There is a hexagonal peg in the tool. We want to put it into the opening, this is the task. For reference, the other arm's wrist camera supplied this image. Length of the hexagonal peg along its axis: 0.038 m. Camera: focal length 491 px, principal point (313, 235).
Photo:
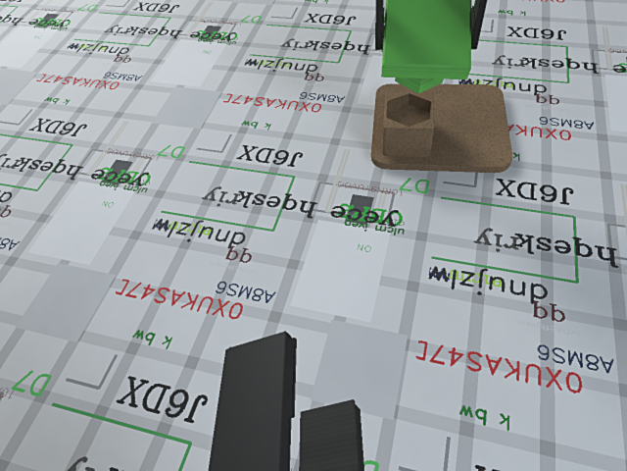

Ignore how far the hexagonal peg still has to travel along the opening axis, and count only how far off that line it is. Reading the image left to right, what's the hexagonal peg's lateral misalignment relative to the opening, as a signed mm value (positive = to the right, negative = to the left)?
+4 mm
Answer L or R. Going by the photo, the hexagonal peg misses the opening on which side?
R
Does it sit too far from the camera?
No.
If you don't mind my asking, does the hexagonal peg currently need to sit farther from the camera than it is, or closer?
farther
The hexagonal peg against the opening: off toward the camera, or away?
toward the camera
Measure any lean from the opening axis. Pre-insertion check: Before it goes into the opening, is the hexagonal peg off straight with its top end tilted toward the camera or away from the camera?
Its top end is tilted 20° toward the camera.
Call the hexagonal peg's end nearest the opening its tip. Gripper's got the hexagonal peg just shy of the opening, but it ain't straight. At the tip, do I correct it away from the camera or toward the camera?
Toward
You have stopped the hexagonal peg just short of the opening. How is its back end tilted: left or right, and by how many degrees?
Right, 3°
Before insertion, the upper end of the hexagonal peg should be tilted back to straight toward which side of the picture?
Left
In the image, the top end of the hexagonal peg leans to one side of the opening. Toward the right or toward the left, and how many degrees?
Toward the right, 3°
